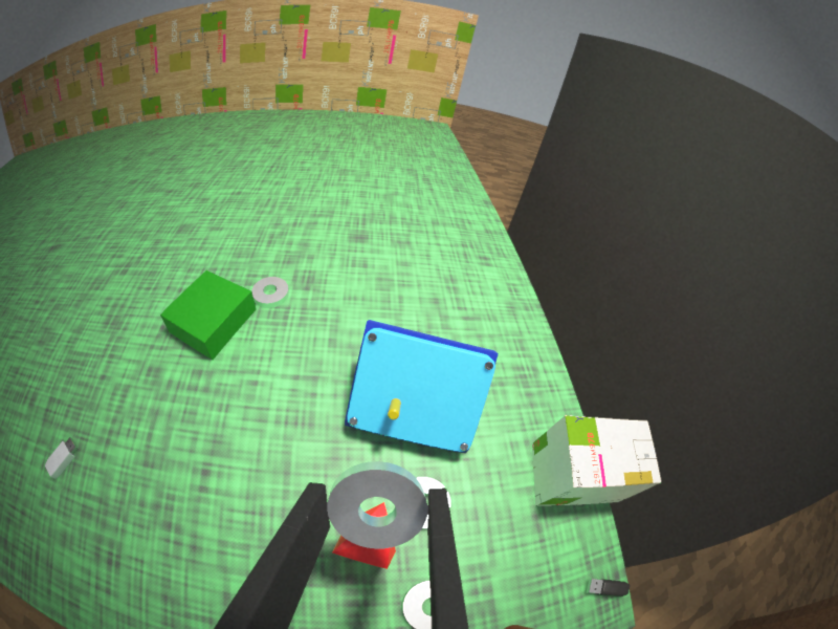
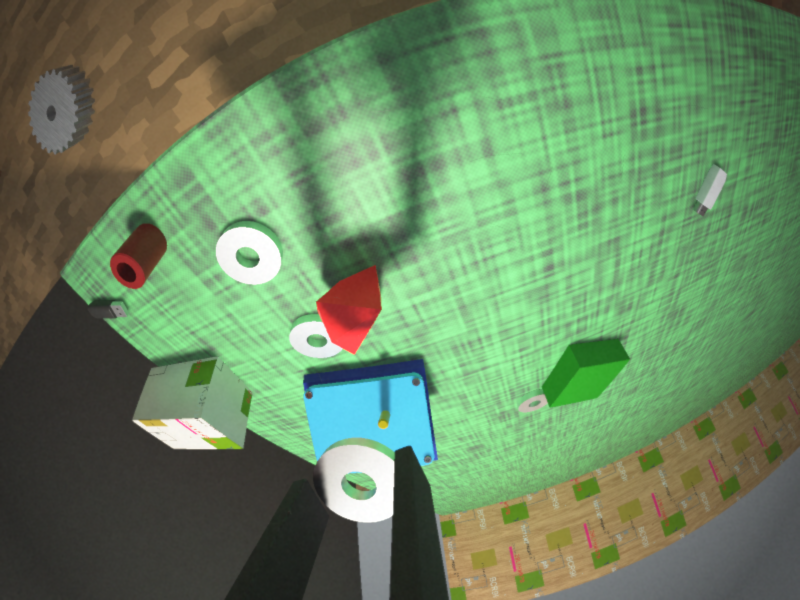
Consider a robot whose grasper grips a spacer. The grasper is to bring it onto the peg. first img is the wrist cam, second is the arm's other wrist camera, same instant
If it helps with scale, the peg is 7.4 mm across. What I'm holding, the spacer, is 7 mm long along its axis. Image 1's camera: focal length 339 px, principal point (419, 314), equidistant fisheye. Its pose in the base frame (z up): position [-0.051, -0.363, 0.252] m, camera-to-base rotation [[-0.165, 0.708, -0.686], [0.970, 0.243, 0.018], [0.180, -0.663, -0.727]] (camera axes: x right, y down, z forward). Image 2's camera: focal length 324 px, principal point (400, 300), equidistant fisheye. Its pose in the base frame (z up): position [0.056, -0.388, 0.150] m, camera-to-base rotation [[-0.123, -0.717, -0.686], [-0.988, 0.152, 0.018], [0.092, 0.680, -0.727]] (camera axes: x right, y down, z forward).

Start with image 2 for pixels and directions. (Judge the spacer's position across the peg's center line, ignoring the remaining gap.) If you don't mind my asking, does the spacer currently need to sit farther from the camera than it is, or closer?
farther

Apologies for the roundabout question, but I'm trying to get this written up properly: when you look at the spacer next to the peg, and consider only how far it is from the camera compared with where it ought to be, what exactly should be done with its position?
Move it farther from the camera

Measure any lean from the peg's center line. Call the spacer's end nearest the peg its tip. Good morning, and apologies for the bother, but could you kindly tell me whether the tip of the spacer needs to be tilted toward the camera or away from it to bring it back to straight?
Away

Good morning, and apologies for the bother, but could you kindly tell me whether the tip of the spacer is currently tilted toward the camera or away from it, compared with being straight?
Toward

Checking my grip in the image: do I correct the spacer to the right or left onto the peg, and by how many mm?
Right, 2.8 mm
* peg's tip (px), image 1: (393, 415)
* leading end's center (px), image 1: (377, 502)
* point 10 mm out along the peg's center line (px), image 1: (392, 421)
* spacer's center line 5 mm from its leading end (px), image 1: (377, 509)
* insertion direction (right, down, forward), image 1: [0.00, -0.07, 1.00]
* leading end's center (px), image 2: (362, 477)
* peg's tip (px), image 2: (382, 424)
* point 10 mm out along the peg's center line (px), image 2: (381, 429)
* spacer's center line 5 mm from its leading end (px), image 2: (359, 483)
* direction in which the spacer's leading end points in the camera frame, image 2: [0.10, -0.02, 1.00]
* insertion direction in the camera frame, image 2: [0.03, 0.07, 1.00]
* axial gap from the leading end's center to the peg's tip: 88.3 mm
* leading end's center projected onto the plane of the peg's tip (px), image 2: (380, 418)
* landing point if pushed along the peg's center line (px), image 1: (393, 422)
